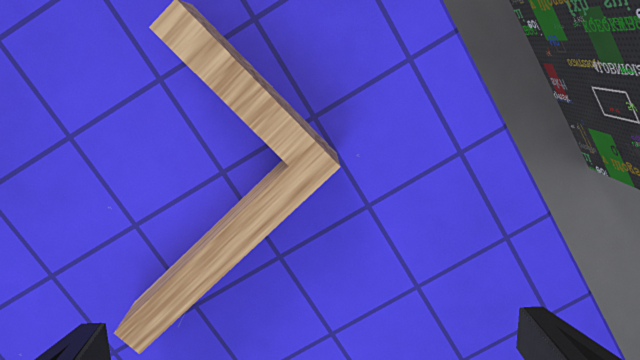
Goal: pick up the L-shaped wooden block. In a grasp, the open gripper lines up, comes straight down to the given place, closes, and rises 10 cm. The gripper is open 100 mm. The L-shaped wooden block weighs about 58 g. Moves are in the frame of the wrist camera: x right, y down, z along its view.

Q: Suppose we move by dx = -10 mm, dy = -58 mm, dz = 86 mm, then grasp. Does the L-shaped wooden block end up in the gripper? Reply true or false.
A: false

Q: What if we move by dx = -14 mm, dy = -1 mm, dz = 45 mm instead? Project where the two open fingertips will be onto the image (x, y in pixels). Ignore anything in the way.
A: (122, 298) and (423, 287)

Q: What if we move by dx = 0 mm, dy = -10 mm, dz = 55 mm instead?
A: (173, 263) and (457, 253)

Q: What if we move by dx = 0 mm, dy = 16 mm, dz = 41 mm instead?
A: (160, 352) and (469, 340)

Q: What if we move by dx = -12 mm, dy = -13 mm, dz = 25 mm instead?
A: (103, 271) and (443, 259)

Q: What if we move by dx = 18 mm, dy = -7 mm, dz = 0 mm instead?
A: (181, 313) and (588, 298)
